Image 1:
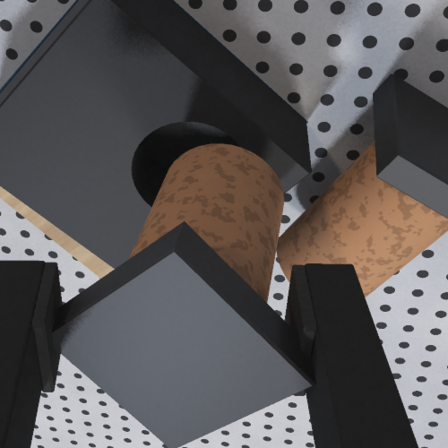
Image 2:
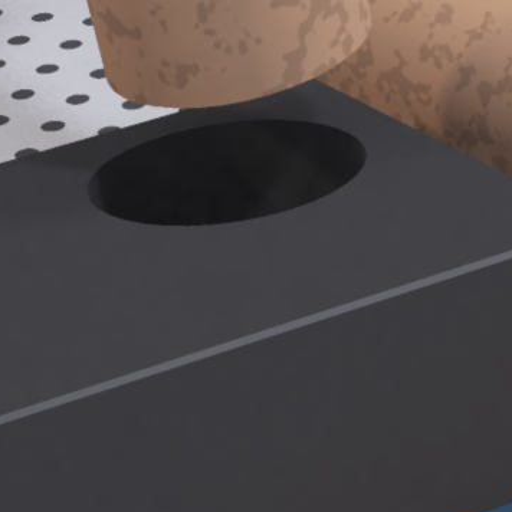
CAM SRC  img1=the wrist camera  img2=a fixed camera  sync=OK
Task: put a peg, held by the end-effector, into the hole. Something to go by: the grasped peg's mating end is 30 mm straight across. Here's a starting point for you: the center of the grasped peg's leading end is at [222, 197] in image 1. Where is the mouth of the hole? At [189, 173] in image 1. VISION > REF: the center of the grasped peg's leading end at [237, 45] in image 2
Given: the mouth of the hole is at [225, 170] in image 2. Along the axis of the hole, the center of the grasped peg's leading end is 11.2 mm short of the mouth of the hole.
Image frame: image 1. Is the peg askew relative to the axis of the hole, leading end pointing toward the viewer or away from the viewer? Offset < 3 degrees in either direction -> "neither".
neither

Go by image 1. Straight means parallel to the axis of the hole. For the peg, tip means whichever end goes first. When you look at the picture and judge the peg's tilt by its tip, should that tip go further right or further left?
The tip should go further left.

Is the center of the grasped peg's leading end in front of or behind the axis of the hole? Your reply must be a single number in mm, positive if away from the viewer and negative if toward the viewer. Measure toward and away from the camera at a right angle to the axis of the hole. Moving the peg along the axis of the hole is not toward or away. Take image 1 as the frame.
-1.4

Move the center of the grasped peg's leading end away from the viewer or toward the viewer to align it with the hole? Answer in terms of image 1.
away

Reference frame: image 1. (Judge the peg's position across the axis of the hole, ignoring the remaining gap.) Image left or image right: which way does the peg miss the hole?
Image right

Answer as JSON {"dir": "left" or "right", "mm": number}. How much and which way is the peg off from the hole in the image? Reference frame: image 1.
{"dir": "right", "mm": 8.9}
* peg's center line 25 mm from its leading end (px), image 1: [204, 258]
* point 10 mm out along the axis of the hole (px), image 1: [186, 195]
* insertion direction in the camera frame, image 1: [0.11, -0.57, 0.81]
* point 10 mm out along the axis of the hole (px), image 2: [213, 83]
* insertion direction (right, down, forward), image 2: [0.15, 0.88, 0.44]
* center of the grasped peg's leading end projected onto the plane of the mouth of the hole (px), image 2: [249, 139]
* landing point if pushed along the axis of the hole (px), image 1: [224, 172]
